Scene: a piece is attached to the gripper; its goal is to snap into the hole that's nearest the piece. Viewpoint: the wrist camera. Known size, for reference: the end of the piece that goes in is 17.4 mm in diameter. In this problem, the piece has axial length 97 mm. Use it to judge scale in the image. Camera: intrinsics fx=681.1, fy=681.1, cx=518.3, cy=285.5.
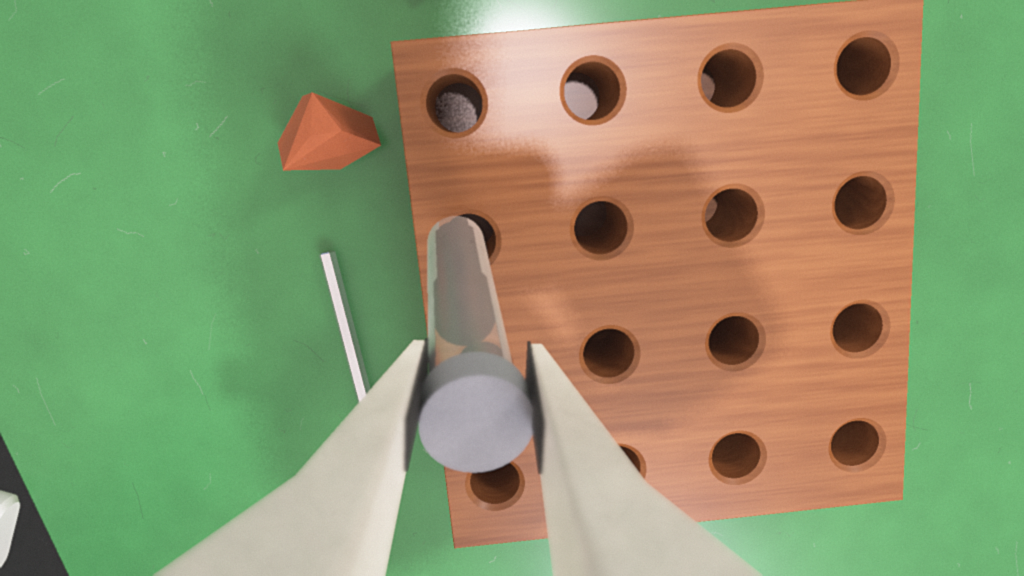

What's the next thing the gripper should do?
Swing the piece's rear end 4° left and 11° up in the image, pivoting on its tip. Move the piece 3.7 mm right and 2.5 mm down in the image. Then push it straight in.
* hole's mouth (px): (468, 241)
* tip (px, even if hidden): (455, 241)
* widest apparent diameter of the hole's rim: 55 px
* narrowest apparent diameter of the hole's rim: 54 px
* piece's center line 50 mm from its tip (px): (463, 311)
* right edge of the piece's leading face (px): (480, 241)
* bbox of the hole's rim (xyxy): [441, 214, 496, 268]
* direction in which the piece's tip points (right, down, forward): [-0.12, -0.40, 0.91]
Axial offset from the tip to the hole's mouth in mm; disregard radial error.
Can't tell exactly from nearly end-on: about 13 to 37 mm. A look from the side would settle it.
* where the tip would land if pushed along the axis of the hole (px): (457, 234)
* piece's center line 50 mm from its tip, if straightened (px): (446, 275)
